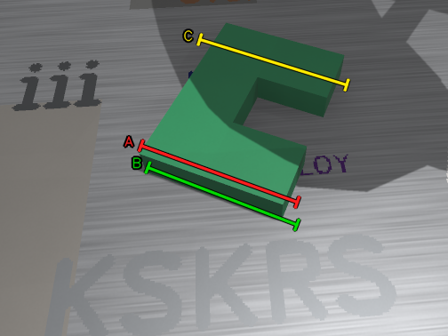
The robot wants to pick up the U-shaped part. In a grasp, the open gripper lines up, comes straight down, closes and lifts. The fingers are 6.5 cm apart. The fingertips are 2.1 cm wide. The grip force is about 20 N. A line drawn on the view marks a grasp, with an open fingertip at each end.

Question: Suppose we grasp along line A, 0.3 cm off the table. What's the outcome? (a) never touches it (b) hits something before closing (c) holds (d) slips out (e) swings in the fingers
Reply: c
